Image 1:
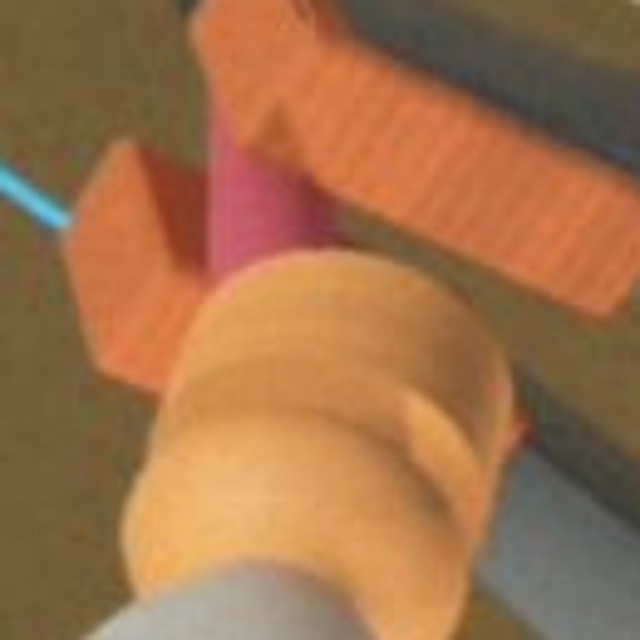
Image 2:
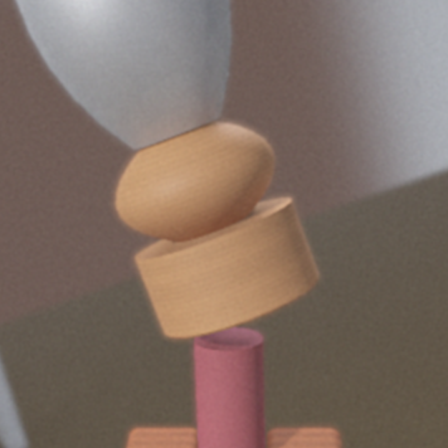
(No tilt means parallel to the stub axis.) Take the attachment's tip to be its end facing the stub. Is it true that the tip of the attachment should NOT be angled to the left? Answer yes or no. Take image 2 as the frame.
no
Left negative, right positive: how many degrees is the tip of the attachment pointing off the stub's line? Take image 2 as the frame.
18.8°
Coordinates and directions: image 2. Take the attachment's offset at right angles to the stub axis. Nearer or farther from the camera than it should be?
nearer
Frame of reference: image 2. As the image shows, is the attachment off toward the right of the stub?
Yes
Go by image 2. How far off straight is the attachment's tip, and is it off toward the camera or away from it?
5.3°, toward the camera
